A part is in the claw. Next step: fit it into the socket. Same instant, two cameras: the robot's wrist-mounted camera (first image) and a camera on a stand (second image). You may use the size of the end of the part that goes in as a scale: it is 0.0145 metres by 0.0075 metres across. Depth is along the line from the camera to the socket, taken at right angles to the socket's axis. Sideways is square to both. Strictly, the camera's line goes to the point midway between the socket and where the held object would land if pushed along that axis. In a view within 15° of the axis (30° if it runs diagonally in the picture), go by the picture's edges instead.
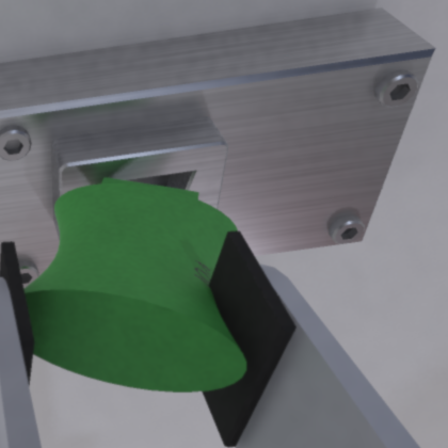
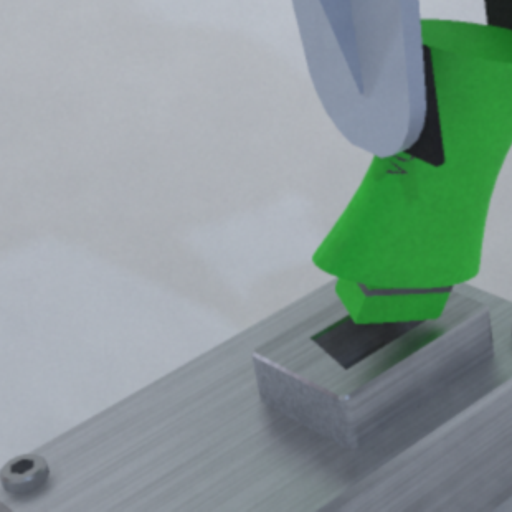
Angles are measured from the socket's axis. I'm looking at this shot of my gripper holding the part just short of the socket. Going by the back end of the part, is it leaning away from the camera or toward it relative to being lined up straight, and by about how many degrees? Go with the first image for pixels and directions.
Toward the camera, 24.0°

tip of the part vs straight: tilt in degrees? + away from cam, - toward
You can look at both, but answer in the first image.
+24.0°

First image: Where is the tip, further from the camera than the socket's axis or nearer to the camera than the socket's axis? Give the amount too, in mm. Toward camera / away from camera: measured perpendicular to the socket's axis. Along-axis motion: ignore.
nearer, 2.6 mm

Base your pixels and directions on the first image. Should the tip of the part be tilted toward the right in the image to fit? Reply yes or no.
no

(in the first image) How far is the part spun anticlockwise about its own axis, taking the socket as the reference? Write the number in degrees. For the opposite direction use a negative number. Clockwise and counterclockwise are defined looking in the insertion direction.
-7.1
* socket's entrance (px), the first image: [141, 201]
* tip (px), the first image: [146, 204]
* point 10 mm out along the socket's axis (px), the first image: [158, 241]
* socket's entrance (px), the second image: [370, 327]
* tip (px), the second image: [381, 306]
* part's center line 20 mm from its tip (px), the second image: [434, 173]
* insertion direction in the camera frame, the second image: [0.13, 0.91, 0.39]
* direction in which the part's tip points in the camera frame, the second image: [-0.33, 0.88, 0.34]
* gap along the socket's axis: 4.1 mm
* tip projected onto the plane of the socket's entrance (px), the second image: [385, 332]
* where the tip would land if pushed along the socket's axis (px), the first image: [139, 189]
